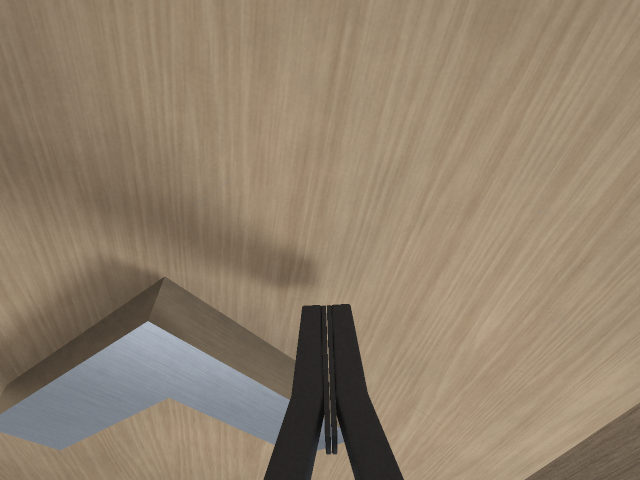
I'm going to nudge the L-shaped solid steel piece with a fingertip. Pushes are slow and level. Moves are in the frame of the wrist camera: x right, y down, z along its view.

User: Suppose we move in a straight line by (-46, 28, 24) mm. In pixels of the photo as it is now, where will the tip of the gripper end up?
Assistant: (187, 386)

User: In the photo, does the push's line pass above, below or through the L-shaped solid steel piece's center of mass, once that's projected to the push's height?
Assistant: Through it

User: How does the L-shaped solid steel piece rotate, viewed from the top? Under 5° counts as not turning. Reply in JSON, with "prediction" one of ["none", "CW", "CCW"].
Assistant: {"prediction": "none"}
